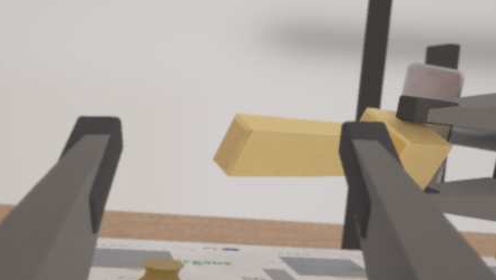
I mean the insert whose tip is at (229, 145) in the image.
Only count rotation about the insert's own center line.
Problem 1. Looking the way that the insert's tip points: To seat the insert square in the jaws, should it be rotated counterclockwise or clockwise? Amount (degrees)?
22 degrees clockwise

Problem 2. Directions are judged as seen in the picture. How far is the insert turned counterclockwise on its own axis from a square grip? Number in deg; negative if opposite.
-22

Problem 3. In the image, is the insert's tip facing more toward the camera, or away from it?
Toward
